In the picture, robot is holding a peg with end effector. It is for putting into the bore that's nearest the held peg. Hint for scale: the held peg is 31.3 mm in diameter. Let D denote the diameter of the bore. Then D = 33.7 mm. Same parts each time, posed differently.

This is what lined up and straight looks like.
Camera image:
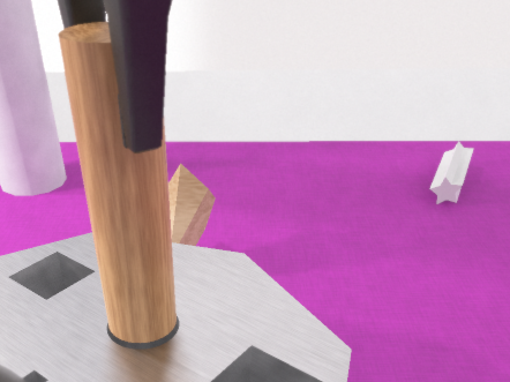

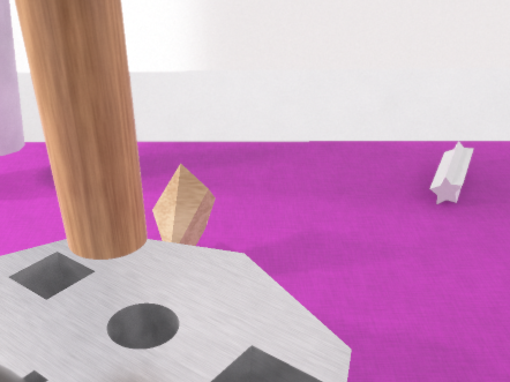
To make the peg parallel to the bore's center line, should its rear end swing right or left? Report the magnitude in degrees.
Right, 1 degree
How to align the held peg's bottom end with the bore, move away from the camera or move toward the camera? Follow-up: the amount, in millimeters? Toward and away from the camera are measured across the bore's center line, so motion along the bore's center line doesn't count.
Away, 2.4 mm
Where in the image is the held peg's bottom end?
[108, 239]
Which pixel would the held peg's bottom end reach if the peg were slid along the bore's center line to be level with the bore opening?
[122, 331]

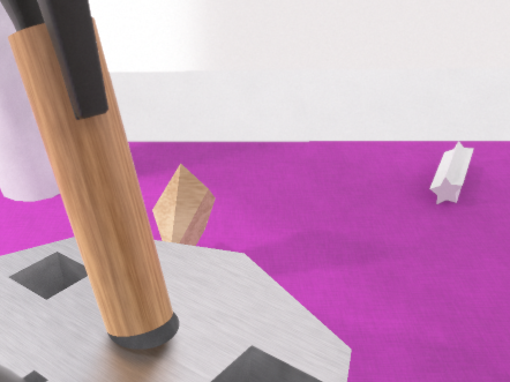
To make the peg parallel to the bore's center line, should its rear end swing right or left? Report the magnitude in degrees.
Right, 9 degrees
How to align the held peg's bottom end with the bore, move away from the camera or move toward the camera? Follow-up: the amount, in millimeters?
Away, 2.1 mm
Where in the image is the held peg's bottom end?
[139, 319]
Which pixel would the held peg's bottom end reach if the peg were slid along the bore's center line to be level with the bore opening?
[140, 328]

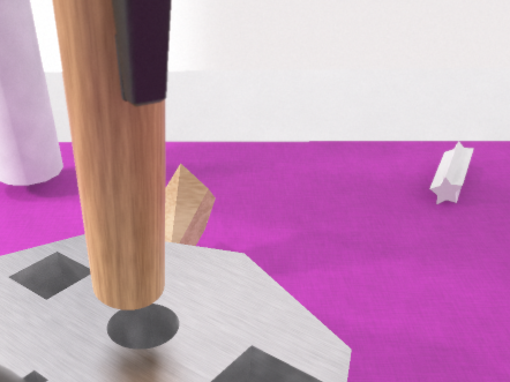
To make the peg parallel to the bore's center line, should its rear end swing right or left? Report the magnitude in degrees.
Left, 3 degrees
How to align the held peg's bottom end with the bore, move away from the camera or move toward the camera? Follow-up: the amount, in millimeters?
Toward, 1.7 mm
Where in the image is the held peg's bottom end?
[128, 284]
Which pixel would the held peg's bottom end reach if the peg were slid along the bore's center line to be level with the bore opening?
[134, 323]

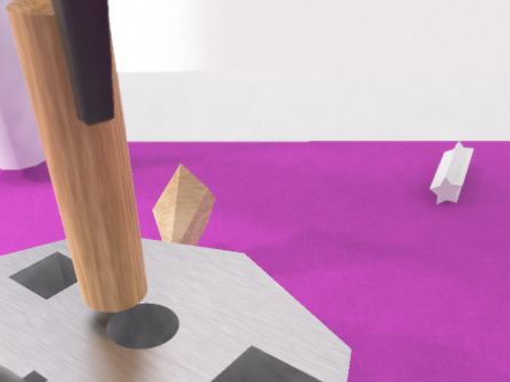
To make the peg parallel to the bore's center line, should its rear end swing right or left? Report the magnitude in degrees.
Right, 2 degrees
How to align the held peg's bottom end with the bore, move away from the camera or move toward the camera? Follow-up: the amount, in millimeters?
Toward, 16.5 mm
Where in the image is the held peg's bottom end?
[114, 290]
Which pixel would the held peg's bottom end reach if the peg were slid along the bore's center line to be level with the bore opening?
[117, 306]

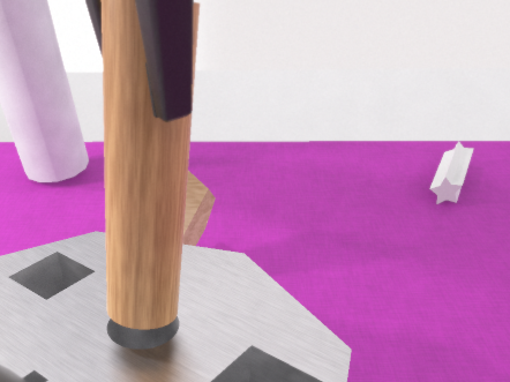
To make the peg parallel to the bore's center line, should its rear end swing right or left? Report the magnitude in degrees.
Left, 7 degrees
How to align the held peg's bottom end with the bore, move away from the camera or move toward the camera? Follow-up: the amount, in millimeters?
Away, 3.2 mm
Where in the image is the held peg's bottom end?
[142, 310]
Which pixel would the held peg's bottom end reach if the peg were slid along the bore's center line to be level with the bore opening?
[144, 329]

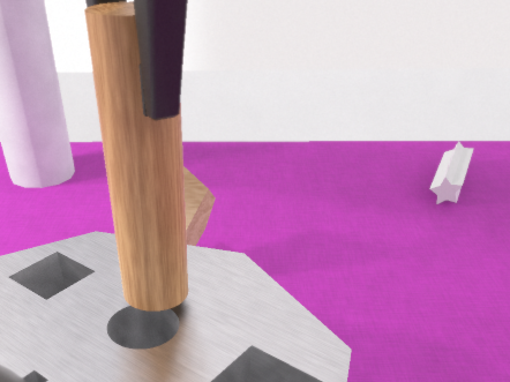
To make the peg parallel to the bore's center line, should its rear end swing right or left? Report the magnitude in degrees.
0 degrees
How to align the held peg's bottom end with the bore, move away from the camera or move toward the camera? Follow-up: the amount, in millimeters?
Toward, 17.4 mm
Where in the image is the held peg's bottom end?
[156, 291]
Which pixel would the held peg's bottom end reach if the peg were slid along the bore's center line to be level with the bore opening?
[156, 301]
